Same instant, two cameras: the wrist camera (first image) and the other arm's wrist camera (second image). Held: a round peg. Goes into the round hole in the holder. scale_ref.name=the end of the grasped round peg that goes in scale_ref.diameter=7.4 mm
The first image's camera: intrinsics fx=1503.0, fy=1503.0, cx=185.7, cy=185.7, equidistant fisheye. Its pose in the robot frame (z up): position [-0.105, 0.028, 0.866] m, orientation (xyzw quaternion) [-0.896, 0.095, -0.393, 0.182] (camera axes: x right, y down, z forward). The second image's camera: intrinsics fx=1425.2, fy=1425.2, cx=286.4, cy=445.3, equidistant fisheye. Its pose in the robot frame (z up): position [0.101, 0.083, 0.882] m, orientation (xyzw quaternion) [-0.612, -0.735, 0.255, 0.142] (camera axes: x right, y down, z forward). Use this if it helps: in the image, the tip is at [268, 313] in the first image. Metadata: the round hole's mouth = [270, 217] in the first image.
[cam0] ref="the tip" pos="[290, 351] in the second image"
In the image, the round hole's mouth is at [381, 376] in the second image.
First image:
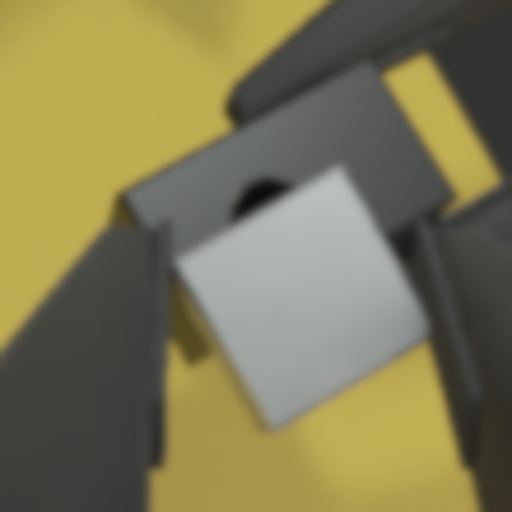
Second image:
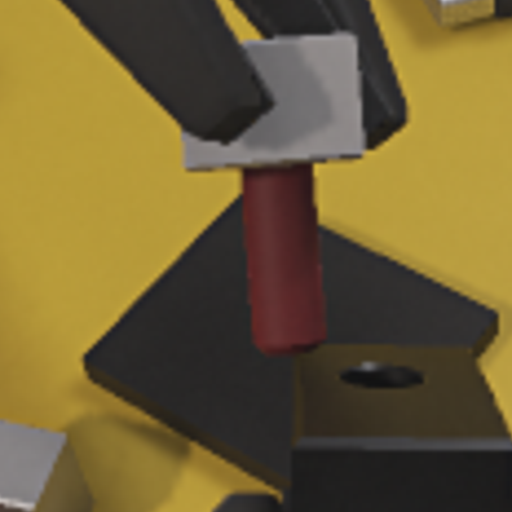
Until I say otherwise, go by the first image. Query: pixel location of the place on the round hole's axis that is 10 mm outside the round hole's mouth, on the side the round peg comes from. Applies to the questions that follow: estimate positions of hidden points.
[286, 193]

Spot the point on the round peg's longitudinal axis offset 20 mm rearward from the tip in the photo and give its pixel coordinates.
[291, 304]

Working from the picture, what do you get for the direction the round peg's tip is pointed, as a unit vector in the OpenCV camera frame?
[-0.05, 0.12, 0.99]

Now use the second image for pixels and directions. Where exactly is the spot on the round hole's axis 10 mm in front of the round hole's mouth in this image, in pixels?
[384, 276]

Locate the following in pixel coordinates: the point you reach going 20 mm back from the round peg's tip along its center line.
[275, 154]

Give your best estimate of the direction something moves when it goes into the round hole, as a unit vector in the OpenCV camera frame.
[-0.01, 0.95, 0.31]

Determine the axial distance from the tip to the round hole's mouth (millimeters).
1

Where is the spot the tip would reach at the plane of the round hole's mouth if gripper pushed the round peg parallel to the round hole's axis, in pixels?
[290, 359]

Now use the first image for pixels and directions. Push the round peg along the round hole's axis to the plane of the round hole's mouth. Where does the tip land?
[266, 314]

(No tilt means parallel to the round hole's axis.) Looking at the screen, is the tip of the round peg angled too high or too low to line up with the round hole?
Too high

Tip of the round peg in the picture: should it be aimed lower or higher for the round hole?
lower

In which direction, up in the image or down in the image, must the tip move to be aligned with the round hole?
Up

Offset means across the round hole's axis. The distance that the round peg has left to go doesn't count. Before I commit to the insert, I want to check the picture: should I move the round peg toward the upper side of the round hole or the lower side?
Move it toward the upper side in the picture.

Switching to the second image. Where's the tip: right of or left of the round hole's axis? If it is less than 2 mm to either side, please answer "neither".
Left

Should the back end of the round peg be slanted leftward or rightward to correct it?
It should be slanted rightward.

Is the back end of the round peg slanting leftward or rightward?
It slants leftward.
